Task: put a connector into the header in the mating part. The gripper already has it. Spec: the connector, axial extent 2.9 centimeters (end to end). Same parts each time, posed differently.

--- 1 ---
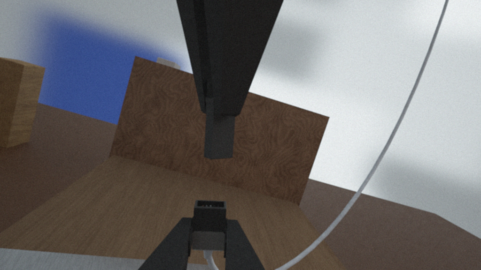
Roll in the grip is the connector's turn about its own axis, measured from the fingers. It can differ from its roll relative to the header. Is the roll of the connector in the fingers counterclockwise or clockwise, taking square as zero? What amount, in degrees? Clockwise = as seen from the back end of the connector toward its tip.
8° counterclockwise

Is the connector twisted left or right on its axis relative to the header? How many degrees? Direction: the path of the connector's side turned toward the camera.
36° right
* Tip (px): [218, 157]

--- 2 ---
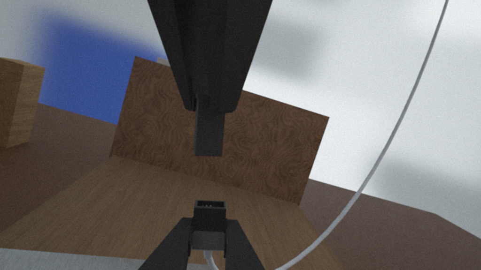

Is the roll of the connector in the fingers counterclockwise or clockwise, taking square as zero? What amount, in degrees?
32° clockwise

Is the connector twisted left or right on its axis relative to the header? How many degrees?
14° right
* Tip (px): [207, 155]

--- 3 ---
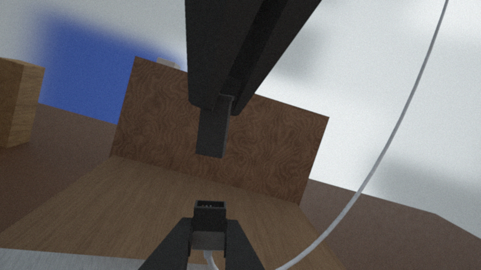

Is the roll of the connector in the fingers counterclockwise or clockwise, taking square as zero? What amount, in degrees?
31° counterclockwise

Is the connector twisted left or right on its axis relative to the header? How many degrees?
12° left
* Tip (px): [210, 154]

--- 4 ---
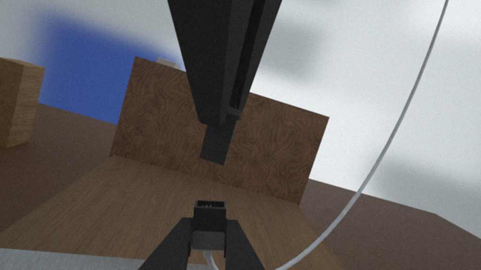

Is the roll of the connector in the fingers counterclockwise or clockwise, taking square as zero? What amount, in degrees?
18° counterclockwise

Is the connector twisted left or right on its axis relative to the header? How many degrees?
10° left
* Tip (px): [212, 158]

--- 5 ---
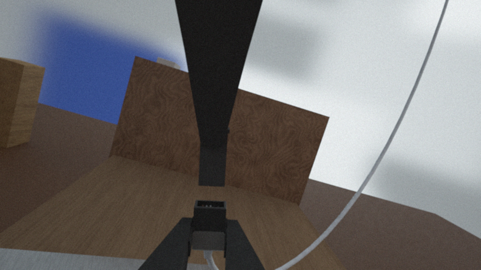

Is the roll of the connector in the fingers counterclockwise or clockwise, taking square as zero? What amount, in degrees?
0°

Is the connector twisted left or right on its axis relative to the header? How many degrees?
0°
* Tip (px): [211, 184]

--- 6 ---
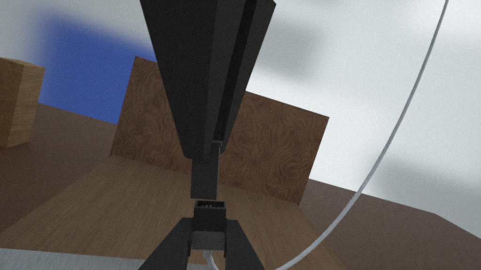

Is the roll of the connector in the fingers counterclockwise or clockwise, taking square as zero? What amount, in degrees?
21° counterclockwise

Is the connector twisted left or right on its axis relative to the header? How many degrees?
5° left
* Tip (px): [204, 197]

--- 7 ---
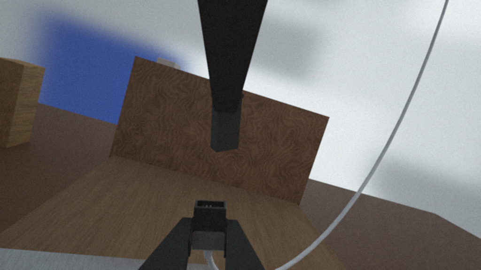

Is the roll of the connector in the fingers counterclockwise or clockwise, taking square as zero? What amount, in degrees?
29° counterclockwise

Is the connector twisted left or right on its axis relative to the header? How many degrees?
29° right
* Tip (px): [224, 148]

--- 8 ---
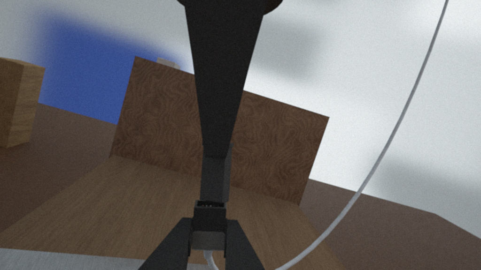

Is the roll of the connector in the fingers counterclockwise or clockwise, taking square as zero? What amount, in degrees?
30° clockwise

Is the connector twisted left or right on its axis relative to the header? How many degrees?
30° left
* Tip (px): [214, 200]
